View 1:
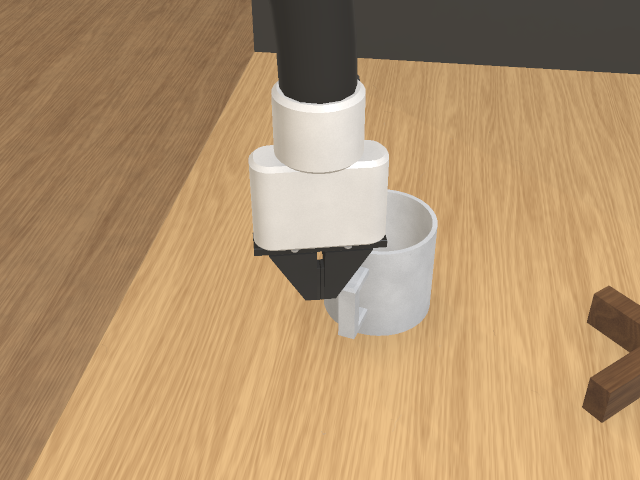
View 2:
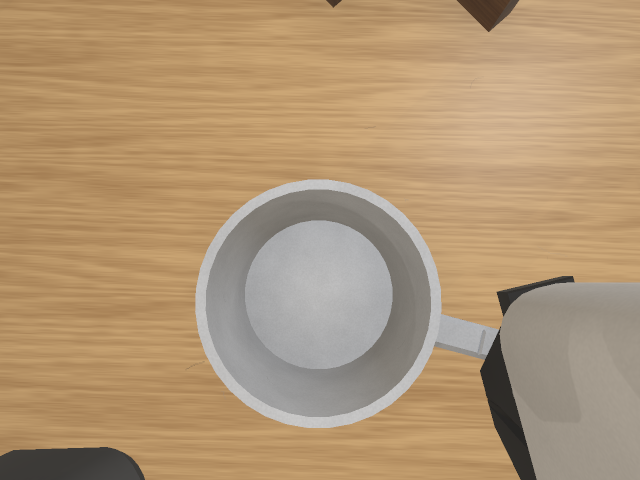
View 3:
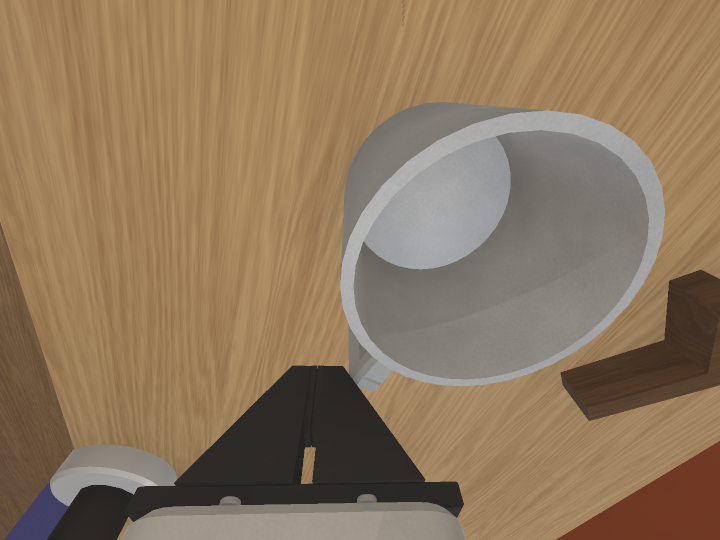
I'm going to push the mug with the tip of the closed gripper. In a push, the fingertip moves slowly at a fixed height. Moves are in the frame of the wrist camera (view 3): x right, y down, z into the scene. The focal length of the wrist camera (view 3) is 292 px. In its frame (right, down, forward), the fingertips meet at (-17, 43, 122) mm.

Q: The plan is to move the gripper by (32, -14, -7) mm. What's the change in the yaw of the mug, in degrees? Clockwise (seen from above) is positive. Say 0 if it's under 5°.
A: -23
